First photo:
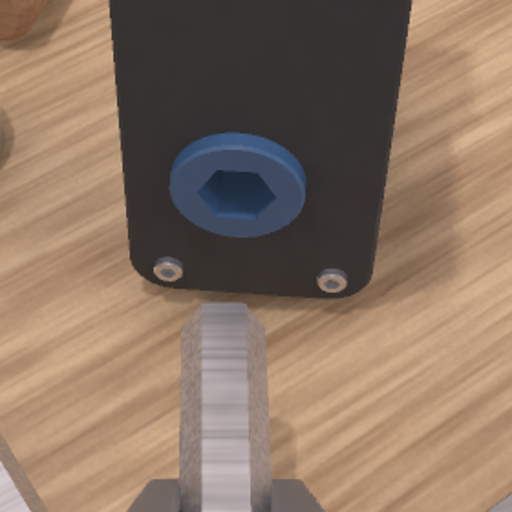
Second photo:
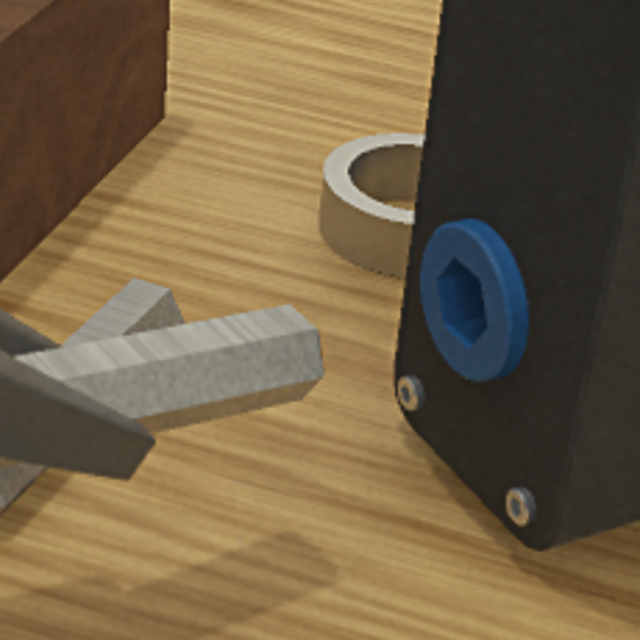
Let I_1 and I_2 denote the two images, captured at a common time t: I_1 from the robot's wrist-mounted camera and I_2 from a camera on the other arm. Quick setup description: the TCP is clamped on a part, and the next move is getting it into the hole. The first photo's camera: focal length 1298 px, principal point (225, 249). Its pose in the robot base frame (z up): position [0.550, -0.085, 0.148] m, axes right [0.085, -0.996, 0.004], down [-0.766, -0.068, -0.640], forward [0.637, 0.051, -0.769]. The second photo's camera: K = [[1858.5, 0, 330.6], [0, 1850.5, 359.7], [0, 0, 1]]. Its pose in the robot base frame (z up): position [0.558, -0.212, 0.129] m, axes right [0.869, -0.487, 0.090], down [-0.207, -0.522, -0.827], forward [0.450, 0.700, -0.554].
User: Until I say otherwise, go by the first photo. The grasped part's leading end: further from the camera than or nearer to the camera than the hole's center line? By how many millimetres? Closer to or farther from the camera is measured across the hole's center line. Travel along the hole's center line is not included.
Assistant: further, 1.4 mm

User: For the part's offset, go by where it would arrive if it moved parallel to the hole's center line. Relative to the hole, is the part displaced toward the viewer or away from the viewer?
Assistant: Away from the viewer

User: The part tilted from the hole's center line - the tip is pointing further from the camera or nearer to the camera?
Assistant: further

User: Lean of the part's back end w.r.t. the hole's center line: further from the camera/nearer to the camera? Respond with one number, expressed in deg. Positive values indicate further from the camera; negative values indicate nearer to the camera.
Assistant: -6
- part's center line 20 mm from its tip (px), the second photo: (130, 386)
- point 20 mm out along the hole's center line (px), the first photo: (223, 321)
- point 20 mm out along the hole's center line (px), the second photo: (296, 341)
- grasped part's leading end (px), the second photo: (300, 351)
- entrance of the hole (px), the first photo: (236, 195)

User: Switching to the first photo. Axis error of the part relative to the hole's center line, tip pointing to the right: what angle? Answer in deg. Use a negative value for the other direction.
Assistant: -5

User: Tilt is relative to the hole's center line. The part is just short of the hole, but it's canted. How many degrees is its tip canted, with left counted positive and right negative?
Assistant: +5°
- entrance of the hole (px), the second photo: (461, 303)
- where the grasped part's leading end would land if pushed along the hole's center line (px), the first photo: (236, 202)
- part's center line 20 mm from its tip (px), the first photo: (225, 463)
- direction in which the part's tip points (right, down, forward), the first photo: [-0.01, -0.70, 0.71]
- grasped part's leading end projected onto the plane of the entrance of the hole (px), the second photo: (459, 314)
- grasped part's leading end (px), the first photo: (223, 324)

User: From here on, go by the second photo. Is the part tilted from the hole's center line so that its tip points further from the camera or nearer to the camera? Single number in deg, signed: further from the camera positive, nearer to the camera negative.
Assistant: 8

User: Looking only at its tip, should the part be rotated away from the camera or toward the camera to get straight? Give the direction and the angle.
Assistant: Toward the camera, 8°
